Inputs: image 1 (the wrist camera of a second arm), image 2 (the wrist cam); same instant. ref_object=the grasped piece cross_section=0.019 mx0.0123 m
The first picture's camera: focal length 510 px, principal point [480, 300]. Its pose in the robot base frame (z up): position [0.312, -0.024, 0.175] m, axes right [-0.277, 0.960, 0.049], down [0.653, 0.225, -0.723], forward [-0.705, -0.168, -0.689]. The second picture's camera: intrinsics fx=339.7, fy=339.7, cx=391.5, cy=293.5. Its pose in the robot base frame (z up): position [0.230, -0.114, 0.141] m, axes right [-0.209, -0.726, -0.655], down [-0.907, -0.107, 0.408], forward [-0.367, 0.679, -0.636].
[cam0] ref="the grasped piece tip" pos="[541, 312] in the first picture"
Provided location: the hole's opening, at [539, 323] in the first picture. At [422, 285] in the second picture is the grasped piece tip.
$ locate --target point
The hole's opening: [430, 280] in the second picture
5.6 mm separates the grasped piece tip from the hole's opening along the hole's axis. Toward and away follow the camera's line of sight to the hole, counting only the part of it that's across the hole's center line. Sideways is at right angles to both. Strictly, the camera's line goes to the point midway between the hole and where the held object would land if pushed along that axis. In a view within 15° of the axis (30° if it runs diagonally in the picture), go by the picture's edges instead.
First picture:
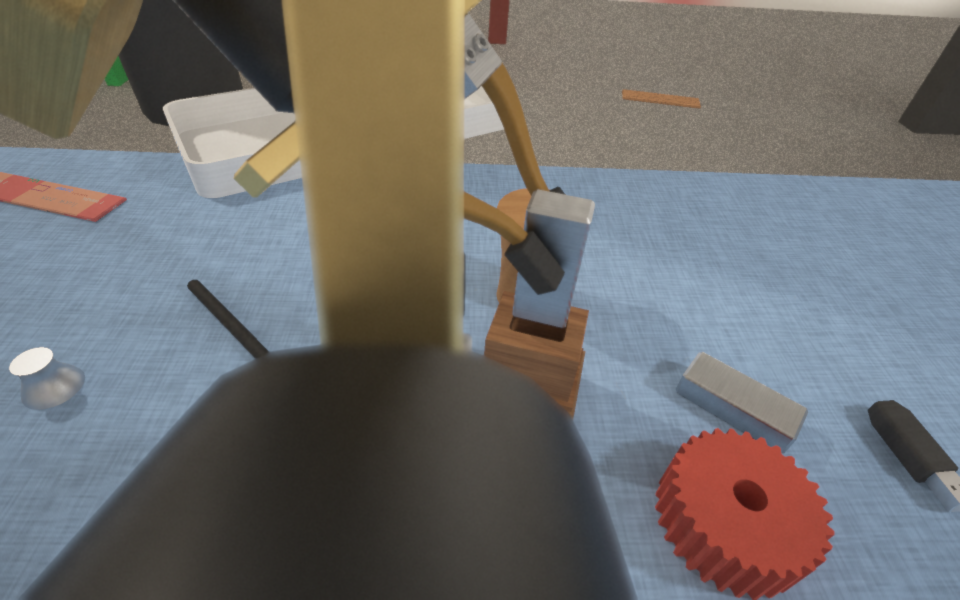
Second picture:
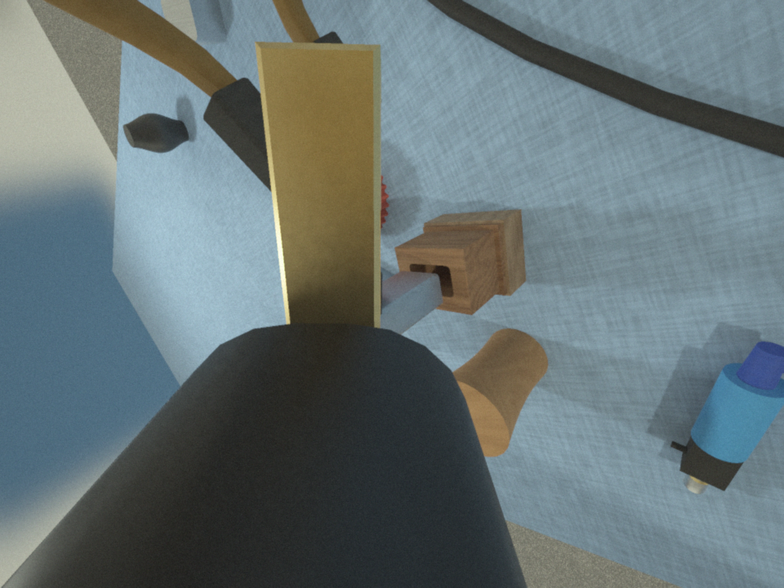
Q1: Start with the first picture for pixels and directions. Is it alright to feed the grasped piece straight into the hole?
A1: Yes. It's lined up and straight, so push it straight in.
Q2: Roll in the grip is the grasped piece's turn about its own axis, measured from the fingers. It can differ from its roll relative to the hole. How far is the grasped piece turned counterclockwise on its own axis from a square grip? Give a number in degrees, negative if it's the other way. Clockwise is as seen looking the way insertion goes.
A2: 10
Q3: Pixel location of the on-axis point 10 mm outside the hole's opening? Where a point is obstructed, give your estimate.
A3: [542, 303]
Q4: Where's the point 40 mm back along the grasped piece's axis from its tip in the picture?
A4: [558, 218]
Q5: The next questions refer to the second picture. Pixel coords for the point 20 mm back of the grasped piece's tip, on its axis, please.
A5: [388, 308]
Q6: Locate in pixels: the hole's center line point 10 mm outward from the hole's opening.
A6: [415, 290]
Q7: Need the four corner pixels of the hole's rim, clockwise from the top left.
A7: [408, 263], [449, 265], [454, 298], [414, 292]
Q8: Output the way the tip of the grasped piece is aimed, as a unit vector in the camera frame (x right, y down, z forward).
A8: [0.66, -0.41, 0.63]
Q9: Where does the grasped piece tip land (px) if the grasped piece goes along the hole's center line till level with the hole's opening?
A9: [430, 280]
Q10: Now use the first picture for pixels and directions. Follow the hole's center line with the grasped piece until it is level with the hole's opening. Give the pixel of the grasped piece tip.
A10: [539, 323]
